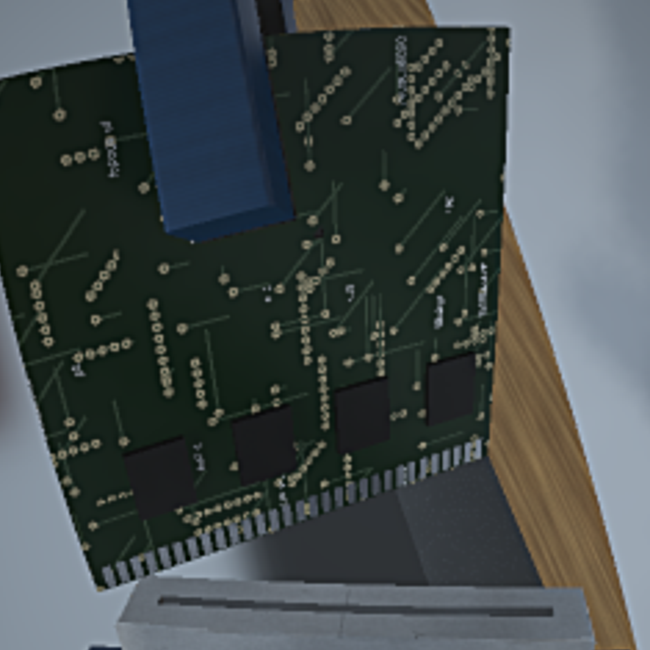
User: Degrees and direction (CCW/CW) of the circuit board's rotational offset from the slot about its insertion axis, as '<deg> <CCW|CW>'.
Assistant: 32 CCW

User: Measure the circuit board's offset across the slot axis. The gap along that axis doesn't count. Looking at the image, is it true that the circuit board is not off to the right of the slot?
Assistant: Yes

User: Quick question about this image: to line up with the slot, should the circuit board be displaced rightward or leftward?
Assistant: It should be displaced rightward.

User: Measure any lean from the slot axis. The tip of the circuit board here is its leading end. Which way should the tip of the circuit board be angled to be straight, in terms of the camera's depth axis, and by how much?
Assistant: Toward the camera, 8°

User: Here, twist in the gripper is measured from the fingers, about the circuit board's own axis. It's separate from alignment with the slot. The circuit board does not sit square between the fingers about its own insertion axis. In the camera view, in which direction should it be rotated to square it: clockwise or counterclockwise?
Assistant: Clockwise

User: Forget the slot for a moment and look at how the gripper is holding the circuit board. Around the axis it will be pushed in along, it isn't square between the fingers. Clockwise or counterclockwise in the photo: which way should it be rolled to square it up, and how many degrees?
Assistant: clockwise, 34 degrees
